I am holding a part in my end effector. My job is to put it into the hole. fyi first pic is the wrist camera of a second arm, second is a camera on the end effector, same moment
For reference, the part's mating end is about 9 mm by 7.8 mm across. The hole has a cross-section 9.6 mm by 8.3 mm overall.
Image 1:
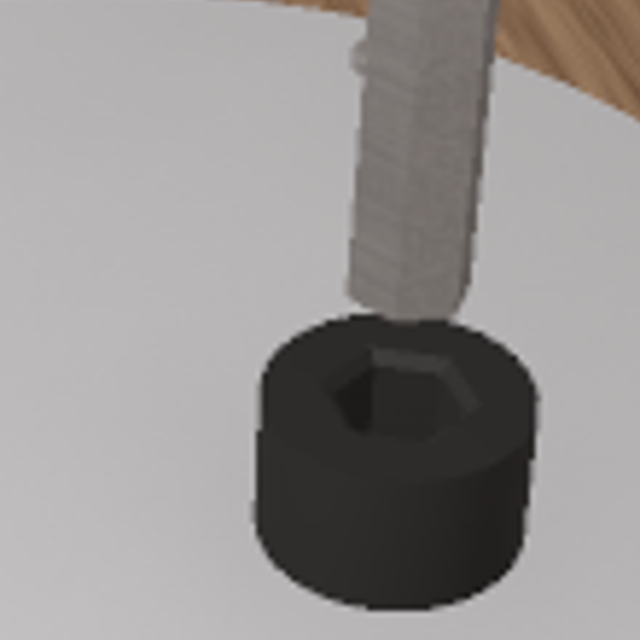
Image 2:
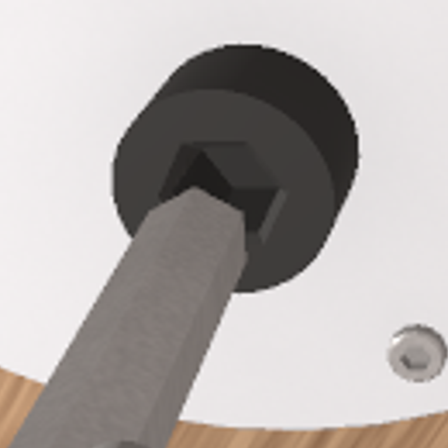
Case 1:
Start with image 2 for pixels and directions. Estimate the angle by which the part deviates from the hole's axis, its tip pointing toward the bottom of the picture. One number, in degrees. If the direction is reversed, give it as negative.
2.7
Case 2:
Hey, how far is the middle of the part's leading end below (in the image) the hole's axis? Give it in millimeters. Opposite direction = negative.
0
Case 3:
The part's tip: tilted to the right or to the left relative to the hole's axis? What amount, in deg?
left, 4.4 degrees
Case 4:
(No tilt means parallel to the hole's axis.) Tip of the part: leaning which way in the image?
Left
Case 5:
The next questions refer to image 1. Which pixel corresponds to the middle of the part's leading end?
(408, 296)
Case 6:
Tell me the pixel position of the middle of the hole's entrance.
(399, 393)
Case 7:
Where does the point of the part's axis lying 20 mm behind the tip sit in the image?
(431, 32)
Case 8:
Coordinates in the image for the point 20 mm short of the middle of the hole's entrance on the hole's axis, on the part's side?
(418, 154)
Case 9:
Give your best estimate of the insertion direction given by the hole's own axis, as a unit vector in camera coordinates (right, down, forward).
[-0.05, 0.81, 0.58]
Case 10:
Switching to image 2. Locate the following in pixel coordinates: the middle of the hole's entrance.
(223, 194)
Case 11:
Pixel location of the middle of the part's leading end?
(199, 234)
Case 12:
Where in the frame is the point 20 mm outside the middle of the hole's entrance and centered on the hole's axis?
(157, 298)
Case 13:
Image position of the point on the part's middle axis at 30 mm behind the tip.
(113, 403)
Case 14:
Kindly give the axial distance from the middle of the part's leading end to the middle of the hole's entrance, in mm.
8 mm
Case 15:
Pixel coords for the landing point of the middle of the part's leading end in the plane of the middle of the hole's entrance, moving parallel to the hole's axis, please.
(224, 194)
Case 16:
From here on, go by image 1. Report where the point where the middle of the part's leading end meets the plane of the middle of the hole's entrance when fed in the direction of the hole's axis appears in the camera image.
(400, 392)
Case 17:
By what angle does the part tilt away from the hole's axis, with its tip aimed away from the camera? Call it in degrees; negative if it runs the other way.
-5.2
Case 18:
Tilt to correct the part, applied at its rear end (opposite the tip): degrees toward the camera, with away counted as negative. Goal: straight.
5.2°
